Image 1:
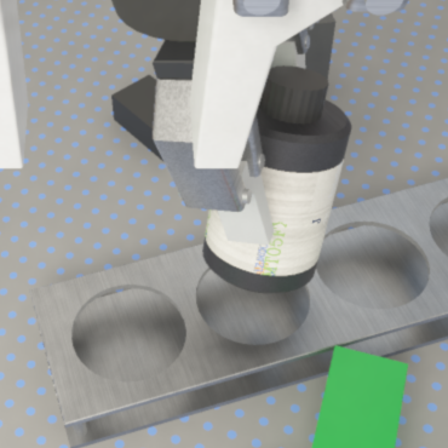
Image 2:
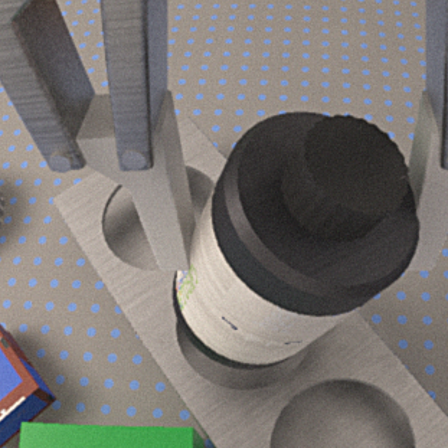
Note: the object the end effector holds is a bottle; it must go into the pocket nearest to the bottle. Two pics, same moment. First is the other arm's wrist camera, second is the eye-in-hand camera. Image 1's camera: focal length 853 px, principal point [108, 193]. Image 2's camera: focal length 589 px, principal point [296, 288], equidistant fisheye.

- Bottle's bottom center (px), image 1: [257, 262]
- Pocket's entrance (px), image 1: [252, 296]
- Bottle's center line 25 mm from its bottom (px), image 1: [269, 206]
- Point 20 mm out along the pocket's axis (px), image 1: [254, 265]
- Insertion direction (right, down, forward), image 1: [0.08, 0.68, 0.73]
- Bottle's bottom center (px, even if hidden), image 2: [243, 299]
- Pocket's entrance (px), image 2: [244, 322]
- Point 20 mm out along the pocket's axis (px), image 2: [240, 298]
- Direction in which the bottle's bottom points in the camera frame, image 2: [-0.35, 0.34, 0.87]
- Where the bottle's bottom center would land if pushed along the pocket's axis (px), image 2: [247, 324]
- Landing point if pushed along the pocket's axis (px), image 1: [255, 295]
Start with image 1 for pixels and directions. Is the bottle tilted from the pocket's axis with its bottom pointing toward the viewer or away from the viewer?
Toward
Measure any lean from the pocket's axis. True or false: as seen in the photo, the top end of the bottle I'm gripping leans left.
False
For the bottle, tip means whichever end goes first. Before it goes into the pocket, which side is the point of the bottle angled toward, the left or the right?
It's angled toward the left.
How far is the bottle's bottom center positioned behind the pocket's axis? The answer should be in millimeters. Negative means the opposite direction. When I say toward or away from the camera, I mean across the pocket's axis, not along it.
+0.8
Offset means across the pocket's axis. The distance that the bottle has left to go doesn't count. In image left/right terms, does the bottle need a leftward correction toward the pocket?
Yes
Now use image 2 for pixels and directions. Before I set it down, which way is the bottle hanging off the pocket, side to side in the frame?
Right
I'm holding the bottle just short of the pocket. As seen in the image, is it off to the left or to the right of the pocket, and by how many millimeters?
To the right, 0.9 mm
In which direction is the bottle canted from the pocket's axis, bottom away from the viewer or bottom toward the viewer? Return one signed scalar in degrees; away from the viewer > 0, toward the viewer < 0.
+6
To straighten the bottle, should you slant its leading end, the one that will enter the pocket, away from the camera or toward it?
toward
